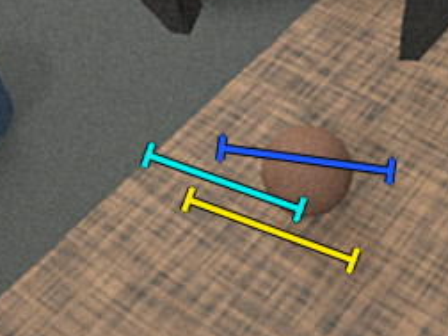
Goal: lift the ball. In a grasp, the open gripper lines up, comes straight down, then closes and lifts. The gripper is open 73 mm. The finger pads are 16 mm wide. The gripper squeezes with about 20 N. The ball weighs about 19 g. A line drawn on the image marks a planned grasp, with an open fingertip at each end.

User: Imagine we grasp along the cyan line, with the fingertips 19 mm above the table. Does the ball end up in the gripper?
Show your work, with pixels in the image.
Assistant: Open fingertips: (148, 155) and (299, 209)
Way in: a finger hits the ball at (307, 173).
Answer: No.
